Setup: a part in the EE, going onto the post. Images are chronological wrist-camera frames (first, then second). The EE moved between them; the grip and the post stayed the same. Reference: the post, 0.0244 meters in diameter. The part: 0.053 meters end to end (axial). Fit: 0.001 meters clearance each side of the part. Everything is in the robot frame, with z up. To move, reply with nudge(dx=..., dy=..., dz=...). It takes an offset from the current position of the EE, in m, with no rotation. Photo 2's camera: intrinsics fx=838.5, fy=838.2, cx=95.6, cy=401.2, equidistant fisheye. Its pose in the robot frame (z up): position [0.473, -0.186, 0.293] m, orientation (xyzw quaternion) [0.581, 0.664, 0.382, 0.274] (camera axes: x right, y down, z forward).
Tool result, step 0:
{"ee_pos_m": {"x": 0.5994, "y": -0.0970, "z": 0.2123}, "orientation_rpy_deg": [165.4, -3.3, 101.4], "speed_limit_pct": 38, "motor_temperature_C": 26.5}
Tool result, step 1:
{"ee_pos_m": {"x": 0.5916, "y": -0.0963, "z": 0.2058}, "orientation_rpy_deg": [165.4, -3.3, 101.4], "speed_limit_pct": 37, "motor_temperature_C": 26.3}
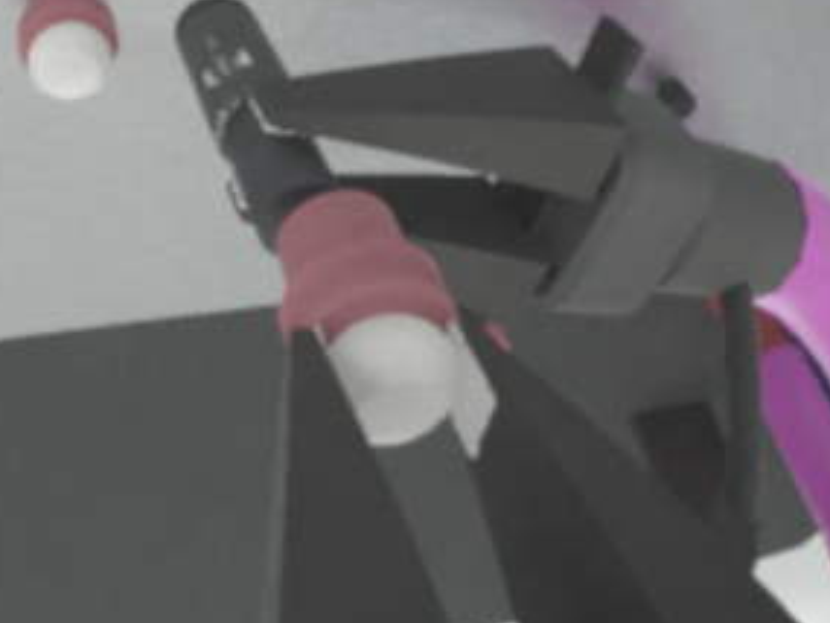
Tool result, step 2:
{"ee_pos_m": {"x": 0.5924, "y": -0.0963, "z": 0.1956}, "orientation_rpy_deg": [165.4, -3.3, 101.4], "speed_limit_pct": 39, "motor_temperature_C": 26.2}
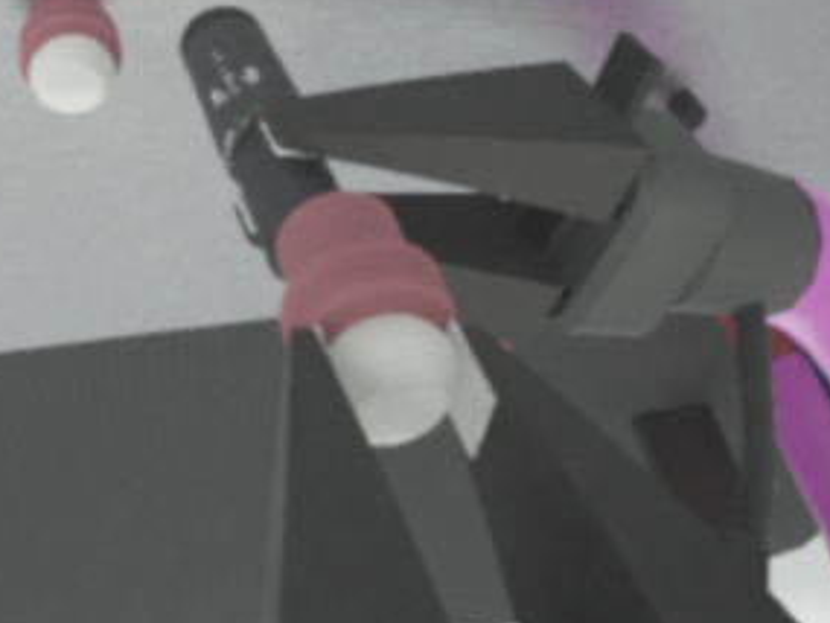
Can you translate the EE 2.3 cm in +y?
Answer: nudge(dx=0.0000, dy=0.0230, dz=0.0000)

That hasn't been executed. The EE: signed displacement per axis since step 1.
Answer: {"x": 0.0008, "y": 0.0000, "z": -0.0102}
